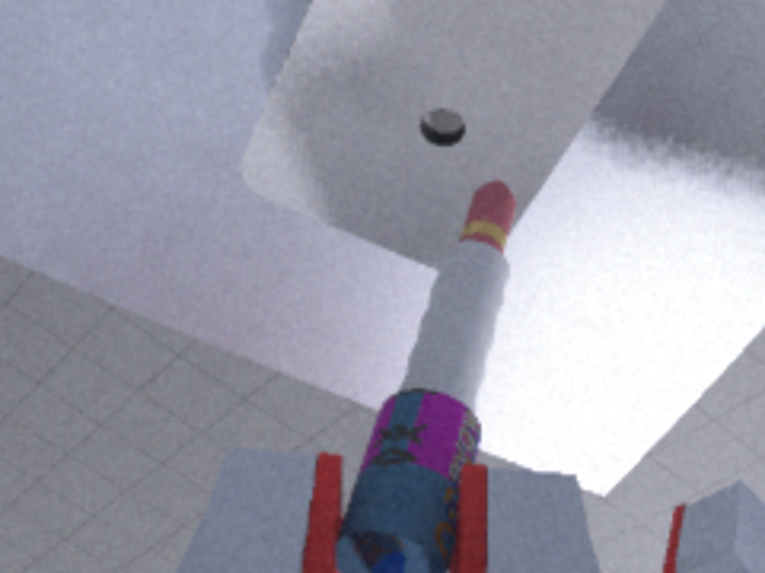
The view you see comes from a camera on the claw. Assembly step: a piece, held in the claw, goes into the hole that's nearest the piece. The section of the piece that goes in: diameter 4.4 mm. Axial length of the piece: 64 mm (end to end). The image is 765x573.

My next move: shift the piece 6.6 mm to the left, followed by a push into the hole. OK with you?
Not yet. Swing the piece's rear end 5.9 degrees to the right, pivoting on its tip. Then make that move, and slide it straight in.
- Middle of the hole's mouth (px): (442, 128)
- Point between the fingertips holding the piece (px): (399, 506)
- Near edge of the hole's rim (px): (444, 109)
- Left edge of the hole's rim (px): (420, 124)
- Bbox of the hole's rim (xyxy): [420, 109, 464, 145]
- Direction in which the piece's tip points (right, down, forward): [0.20, -0.62, 0.76]
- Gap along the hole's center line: 9.6 mm
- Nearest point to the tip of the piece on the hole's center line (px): (432, 181)
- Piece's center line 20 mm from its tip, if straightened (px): (483, 326)
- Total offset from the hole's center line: 6.6 mm
